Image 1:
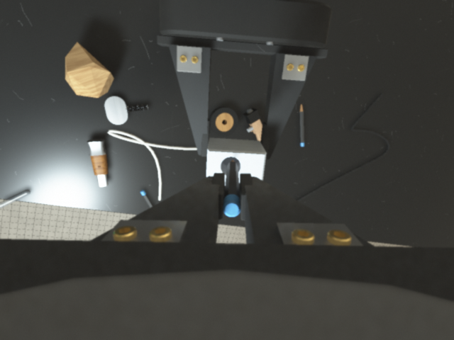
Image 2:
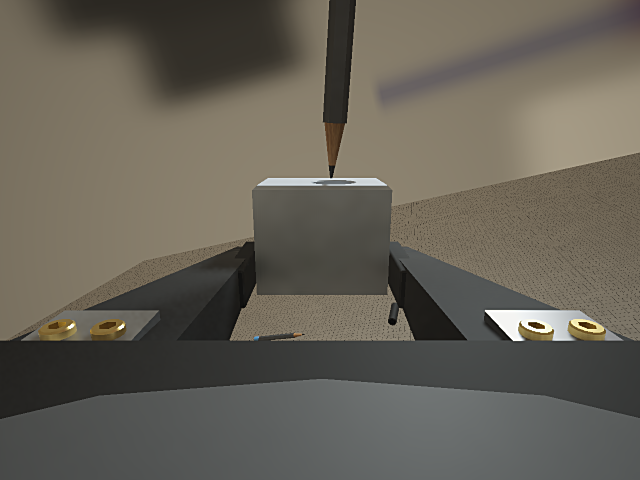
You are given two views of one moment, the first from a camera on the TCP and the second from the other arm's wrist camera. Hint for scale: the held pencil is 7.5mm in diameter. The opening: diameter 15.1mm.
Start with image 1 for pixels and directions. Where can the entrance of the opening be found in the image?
(230, 166)

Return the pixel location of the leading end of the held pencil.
(232, 160)

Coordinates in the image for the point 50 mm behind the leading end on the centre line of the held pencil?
(232, 181)

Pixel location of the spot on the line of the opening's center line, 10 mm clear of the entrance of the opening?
(231, 171)

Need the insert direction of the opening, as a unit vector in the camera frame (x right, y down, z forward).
[-0.03, -0.35, 0.94]

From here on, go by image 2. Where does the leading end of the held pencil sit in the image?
(331, 178)

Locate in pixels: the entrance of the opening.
(333, 182)

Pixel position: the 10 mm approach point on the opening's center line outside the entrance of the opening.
(333, 151)

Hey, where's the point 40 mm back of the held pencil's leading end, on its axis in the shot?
(340, 39)

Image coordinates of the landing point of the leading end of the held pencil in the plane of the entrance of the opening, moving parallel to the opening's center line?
(331, 183)

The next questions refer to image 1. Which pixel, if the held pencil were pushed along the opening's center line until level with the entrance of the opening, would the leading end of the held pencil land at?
(232, 159)

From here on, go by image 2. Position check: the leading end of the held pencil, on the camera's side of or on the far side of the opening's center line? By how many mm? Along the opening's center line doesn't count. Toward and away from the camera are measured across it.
Camera's side, 5 mm

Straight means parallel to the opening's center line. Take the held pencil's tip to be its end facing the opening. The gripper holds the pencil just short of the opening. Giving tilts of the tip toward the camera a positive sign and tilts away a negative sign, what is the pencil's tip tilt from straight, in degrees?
-5.0°

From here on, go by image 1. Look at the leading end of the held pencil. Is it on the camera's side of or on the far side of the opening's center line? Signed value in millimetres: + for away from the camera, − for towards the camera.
-5

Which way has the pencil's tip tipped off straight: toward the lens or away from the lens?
Away from the lens, by 5.7°.

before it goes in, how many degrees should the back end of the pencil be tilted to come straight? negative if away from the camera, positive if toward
-5.7°
